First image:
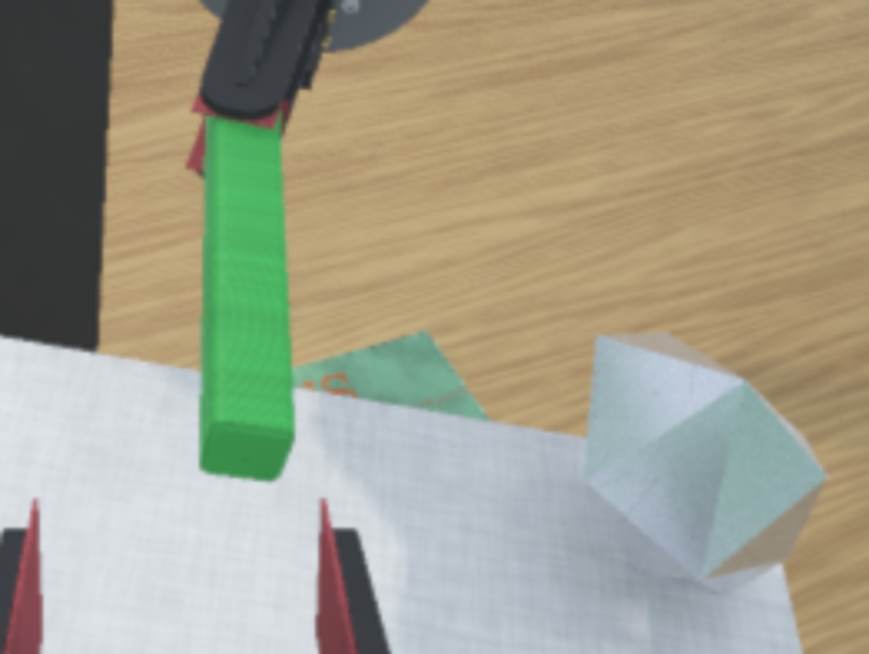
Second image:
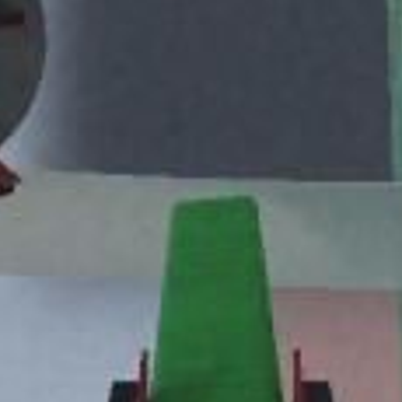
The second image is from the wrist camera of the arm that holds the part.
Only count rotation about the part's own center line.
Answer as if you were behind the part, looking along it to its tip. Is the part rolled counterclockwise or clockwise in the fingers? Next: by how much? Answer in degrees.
5.9° counterclockwise
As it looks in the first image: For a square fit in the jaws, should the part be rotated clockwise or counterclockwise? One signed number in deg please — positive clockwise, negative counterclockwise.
-5.9
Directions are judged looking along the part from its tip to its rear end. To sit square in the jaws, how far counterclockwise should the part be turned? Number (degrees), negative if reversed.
5.9
